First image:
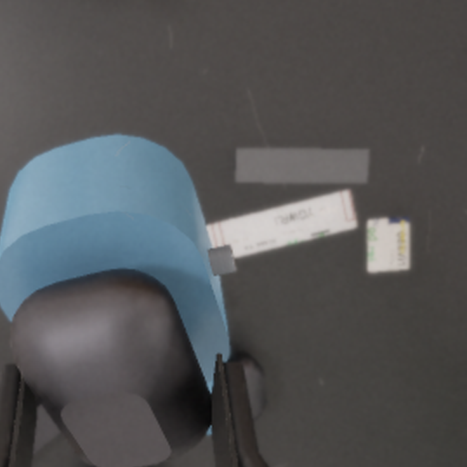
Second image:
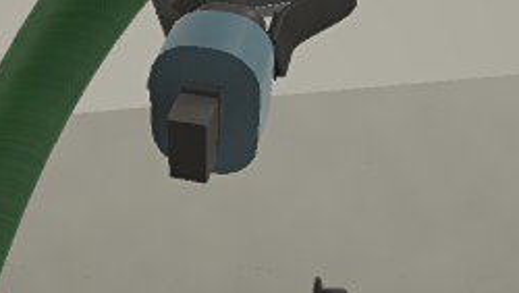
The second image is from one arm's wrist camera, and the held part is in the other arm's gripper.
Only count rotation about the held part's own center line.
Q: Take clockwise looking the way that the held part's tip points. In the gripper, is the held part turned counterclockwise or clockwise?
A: Counterclockwise
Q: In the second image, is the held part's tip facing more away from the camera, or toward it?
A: Toward
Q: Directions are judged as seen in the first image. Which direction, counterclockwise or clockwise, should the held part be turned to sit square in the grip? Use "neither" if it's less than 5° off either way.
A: Clockwise
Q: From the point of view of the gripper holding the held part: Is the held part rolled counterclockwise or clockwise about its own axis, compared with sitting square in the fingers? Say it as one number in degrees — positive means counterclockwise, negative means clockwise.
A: 17.7
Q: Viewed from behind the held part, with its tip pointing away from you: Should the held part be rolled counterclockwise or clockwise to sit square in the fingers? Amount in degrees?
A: Clockwise, 17.7°
